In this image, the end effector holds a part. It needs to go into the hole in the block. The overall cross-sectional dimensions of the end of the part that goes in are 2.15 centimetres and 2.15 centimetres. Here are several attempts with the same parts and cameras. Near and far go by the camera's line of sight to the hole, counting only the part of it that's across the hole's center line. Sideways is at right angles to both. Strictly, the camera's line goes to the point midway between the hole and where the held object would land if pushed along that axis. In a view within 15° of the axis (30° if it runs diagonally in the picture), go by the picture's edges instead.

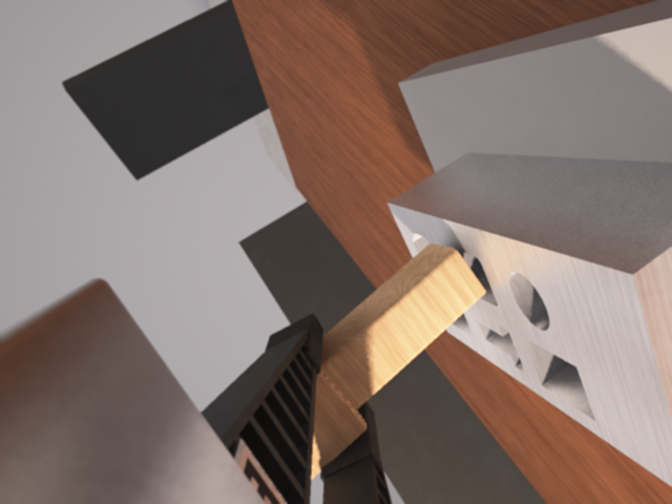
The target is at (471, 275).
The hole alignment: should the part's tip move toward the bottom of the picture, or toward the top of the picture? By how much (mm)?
Down, 5.5 mm
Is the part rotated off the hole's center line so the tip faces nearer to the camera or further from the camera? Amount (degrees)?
Nearer, 4°
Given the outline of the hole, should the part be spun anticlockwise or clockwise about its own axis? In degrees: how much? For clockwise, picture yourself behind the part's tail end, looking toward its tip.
Clockwise, 8°
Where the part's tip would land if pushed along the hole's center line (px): (462, 263)
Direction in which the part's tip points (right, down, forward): [0.76, -0.64, 0.13]

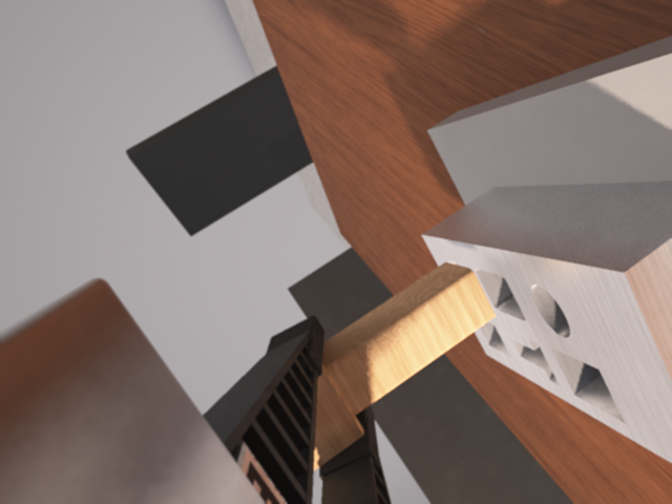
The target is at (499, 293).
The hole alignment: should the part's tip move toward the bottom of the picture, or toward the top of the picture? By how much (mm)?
Down, 8.4 mm
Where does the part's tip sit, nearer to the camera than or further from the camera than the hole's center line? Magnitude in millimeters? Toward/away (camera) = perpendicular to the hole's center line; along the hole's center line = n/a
Nearer, 16.4 mm
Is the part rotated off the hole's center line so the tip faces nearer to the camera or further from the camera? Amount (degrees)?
Further, 2°
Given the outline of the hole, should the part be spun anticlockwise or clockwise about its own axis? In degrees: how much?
0°
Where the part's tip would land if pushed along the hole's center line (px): (499, 267)
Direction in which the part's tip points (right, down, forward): [0.83, -0.52, 0.17]

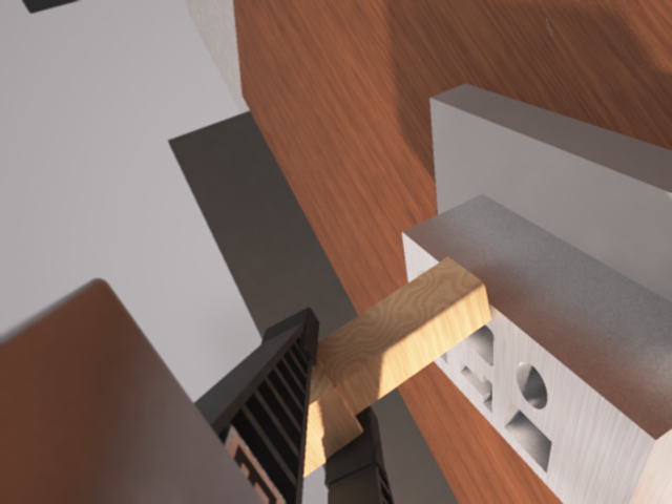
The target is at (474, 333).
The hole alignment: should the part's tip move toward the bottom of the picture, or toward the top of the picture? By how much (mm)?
Down, 16.6 mm
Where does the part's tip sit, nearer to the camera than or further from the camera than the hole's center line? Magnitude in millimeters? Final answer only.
Nearer, 20.5 mm
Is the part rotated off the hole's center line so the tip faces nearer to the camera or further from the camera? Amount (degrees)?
Nearer, 6°
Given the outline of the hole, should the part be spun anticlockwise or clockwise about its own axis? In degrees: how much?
Clockwise, 2°
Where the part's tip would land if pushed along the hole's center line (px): (472, 286)
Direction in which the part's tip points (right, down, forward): [0.83, -0.52, 0.17]

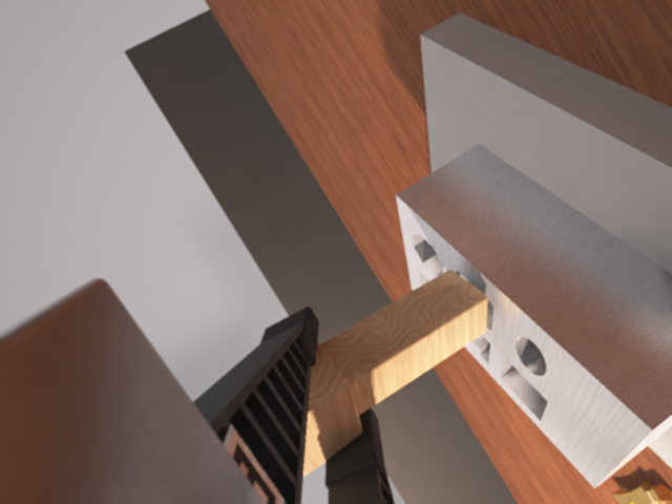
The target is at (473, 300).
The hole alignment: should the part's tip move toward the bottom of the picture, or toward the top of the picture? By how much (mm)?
Down, 1.6 mm
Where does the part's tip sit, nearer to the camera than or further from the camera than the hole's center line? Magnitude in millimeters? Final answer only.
Nearer, 6.3 mm
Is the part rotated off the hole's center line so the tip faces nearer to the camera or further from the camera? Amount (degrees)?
Further, 9°
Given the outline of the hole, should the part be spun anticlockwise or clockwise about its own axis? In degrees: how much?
Clockwise, 10°
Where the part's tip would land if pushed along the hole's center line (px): (476, 294)
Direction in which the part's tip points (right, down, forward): [0.84, -0.44, 0.31]

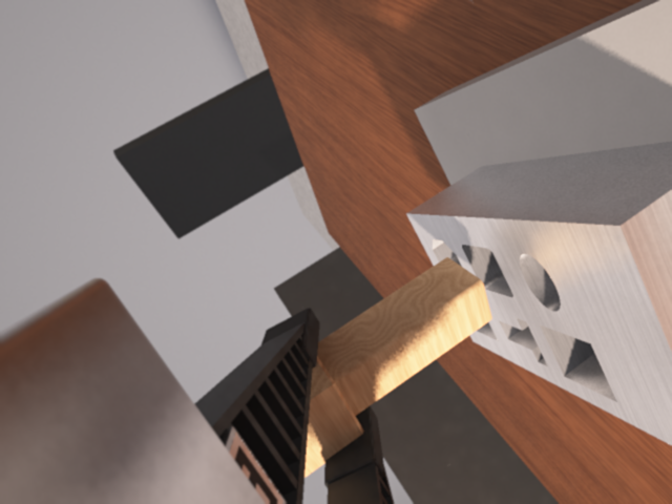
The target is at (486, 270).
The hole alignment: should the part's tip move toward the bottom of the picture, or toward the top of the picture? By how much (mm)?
Up, 1.8 mm
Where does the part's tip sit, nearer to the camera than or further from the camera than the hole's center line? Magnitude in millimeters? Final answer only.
Nearer, 3.8 mm
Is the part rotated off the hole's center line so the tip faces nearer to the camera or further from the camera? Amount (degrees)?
0°
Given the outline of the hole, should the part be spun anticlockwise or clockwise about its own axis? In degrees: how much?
Anticlockwise, 22°
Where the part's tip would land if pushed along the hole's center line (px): (492, 271)
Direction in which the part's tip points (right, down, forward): [0.83, -0.52, 0.17]

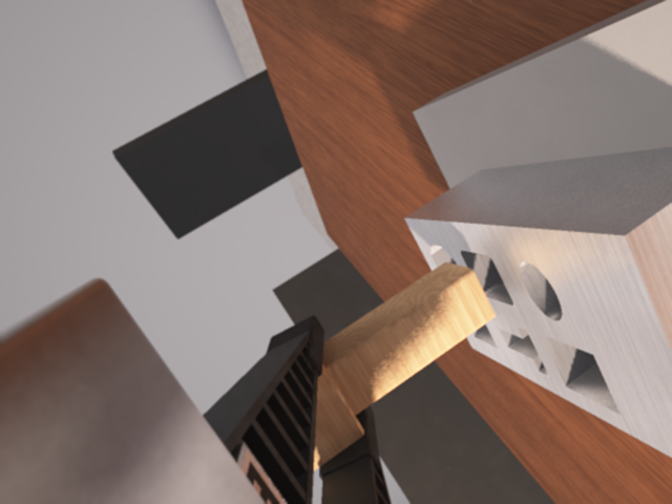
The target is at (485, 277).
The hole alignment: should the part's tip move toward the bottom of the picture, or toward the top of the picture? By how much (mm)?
0.0 mm
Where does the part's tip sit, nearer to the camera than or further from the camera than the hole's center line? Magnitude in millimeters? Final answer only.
0.0 mm
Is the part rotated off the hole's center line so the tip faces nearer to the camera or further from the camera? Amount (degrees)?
0°
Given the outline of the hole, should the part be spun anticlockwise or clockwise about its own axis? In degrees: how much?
0°
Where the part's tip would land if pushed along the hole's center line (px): (485, 277)
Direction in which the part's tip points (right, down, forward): [0.83, -0.52, 0.17]

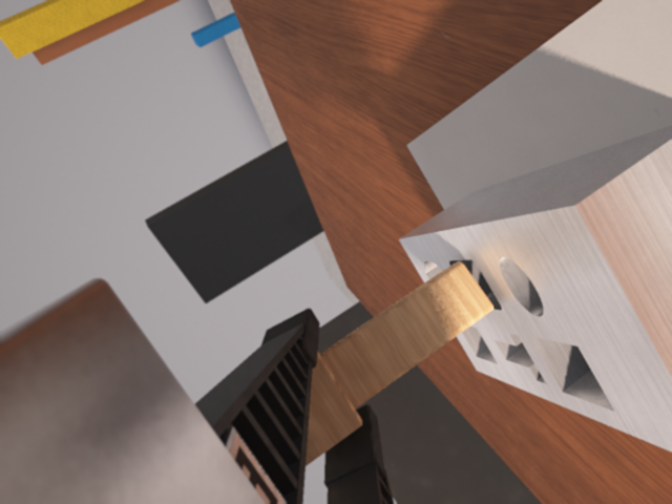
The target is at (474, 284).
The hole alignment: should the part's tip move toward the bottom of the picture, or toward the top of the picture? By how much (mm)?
Down, 0.2 mm
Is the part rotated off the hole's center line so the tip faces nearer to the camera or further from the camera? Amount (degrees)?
Further, 1°
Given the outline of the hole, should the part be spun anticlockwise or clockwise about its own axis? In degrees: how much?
Clockwise, 12°
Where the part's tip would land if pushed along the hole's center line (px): (473, 284)
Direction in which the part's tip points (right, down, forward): [0.83, -0.52, 0.22]

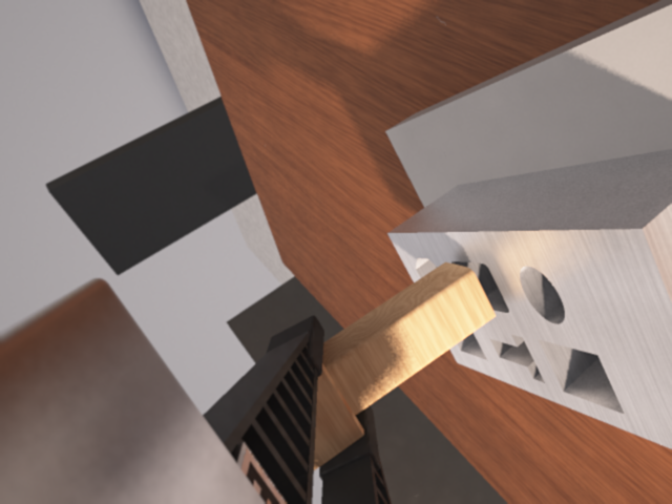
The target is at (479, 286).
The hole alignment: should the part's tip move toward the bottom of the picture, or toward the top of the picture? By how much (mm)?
Down, 1.7 mm
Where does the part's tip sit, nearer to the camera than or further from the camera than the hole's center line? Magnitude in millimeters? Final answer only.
Nearer, 1.0 mm
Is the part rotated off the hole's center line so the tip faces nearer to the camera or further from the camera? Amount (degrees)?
Nearer, 7°
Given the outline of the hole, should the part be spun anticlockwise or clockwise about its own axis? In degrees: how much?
0°
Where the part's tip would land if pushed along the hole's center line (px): (477, 282)
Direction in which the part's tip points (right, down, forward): [0.83, -0.52, 0.17]
